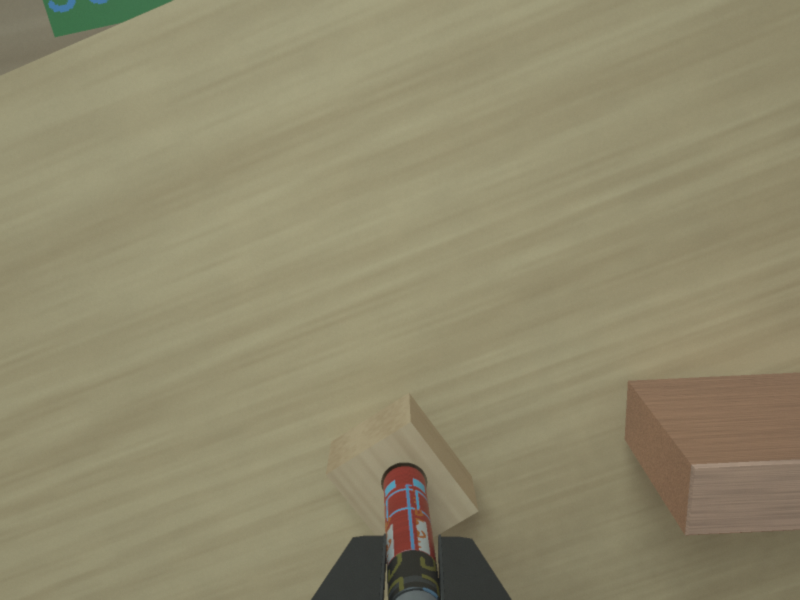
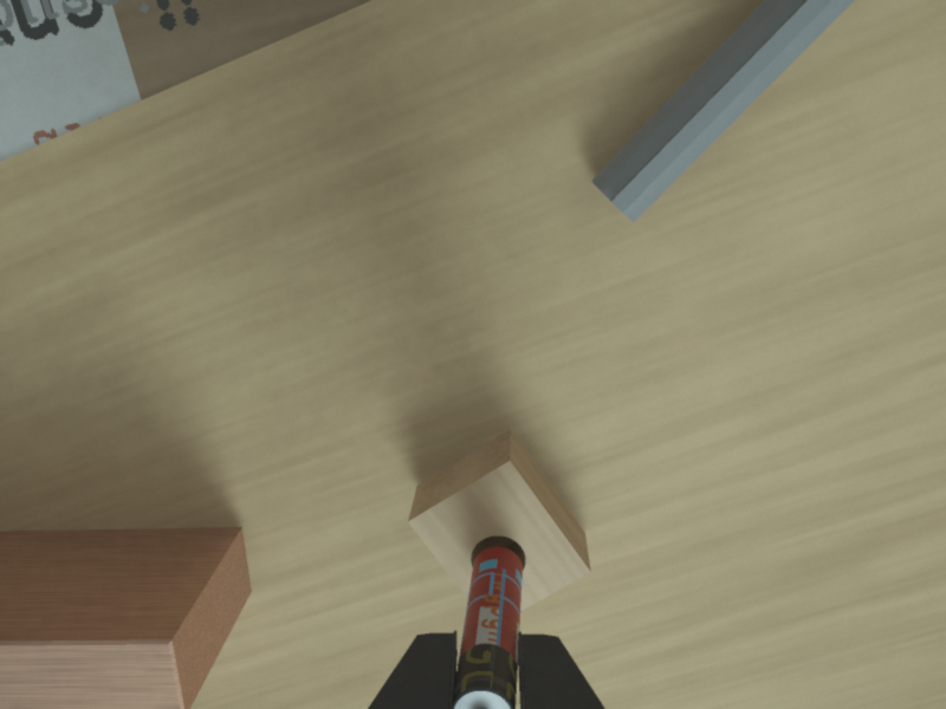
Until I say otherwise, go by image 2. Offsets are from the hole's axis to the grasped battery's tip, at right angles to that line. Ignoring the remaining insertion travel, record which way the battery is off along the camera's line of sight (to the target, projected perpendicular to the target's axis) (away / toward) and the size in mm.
Away, 0.7 mm
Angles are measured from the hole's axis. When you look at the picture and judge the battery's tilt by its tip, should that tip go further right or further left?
The tip should go further left.
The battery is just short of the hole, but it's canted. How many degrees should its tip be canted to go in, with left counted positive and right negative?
+2°
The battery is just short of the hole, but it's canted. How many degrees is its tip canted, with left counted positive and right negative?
-2°
